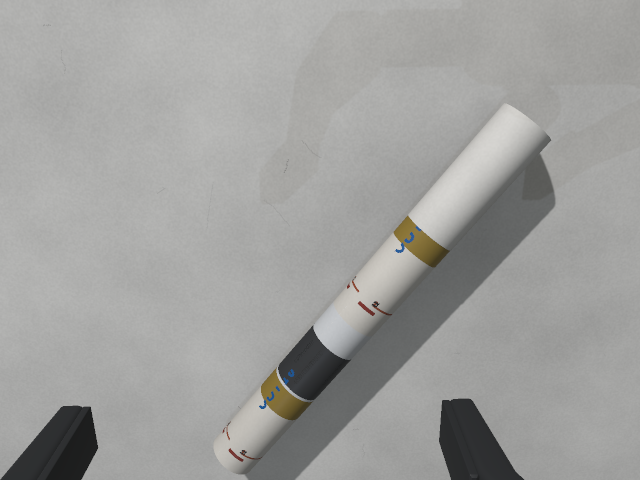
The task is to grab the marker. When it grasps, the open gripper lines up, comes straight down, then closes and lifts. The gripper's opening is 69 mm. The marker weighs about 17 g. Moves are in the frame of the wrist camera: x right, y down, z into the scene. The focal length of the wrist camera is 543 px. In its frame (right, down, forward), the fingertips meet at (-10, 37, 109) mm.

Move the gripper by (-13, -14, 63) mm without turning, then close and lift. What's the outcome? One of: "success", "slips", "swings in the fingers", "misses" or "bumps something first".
bumps something first

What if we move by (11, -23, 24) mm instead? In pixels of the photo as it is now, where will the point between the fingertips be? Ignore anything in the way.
(321, 295)

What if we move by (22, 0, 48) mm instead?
(361, 367)
